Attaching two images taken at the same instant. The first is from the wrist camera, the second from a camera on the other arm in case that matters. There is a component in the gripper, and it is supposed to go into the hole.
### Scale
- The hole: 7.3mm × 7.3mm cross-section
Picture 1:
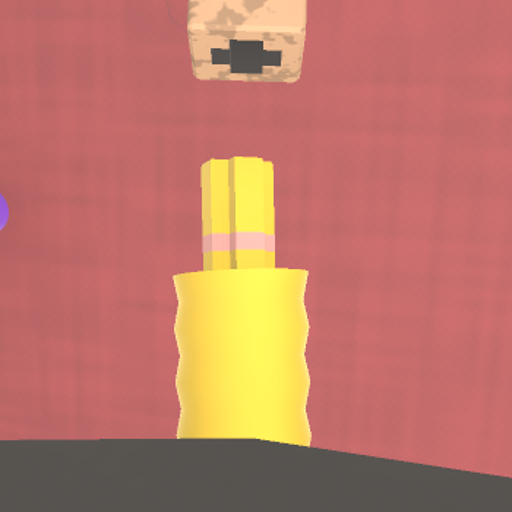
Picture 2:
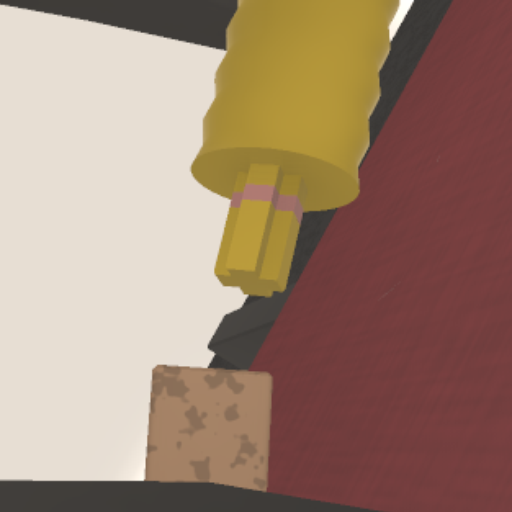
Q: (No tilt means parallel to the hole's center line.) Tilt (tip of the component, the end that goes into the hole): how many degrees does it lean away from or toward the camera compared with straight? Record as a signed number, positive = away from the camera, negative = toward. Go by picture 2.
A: -4°
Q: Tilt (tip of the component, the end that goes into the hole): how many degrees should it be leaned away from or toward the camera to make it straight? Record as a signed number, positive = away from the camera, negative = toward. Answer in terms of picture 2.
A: 4°
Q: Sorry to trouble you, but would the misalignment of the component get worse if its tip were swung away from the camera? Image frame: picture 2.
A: No
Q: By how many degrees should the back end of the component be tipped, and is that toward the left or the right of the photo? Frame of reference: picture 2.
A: 10°, toward the left.
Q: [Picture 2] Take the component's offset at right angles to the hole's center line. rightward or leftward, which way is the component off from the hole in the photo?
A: rightward
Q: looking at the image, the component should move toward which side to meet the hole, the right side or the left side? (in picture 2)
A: the left side
